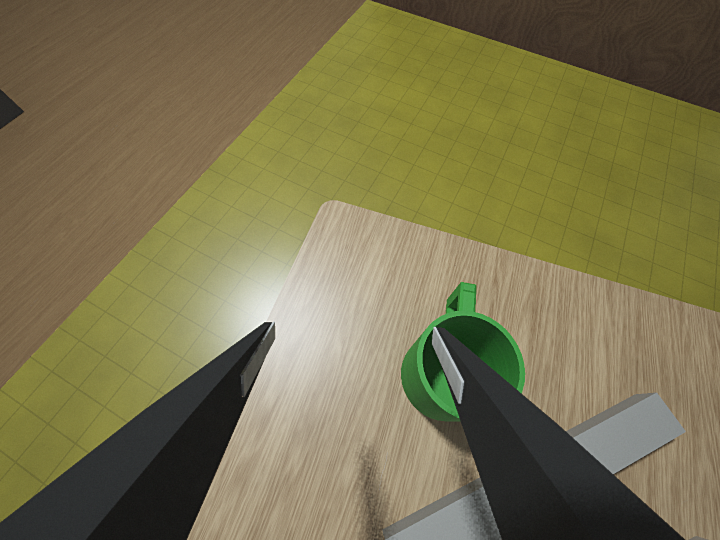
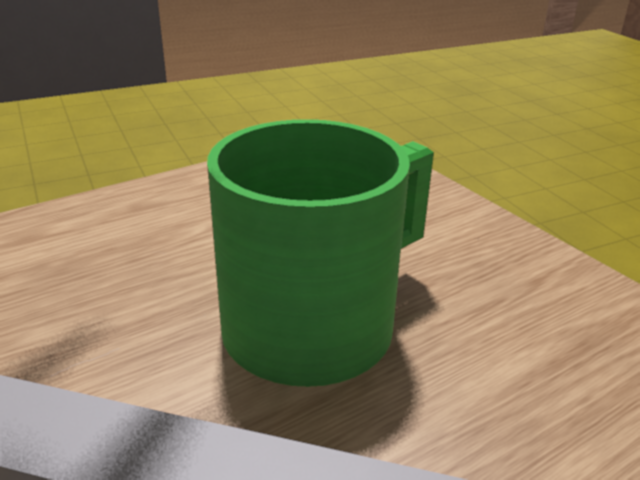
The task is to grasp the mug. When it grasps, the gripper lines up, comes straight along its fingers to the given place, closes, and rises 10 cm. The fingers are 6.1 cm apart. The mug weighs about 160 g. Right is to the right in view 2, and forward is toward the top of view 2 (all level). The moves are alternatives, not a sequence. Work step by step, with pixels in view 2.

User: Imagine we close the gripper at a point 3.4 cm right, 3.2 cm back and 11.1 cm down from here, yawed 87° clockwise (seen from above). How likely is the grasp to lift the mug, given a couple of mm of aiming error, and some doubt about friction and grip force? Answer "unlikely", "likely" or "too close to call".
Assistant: Open fingertips: (174, 228) and (284, 167)
Their height above the table: 5.3 cm
Way in: clear.
The fingers overlap it by 1.2 cm from their tips.
They meet a corner or a slope.
That's too steep for friction to hold.
Answer: unlikely

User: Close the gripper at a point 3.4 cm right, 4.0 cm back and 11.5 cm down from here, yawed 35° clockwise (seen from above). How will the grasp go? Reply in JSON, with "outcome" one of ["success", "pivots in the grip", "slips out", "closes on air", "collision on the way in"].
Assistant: Open fingertips: (221, 180) and (248, 260)
Their height above the table: 4.9 cm
Way in: a finger hits the mug at (240, 241).
Answer: {"outcome": "collision on the way in"}

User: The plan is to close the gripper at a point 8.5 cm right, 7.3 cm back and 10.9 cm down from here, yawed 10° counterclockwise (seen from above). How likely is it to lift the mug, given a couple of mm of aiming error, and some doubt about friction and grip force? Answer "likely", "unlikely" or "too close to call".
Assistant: Open fingertips: (297, 227) and (468, 280)
Their height above the table: 5.5 cm
Way in: a finger hits the mug at (255, 199).
Answer: unlikely
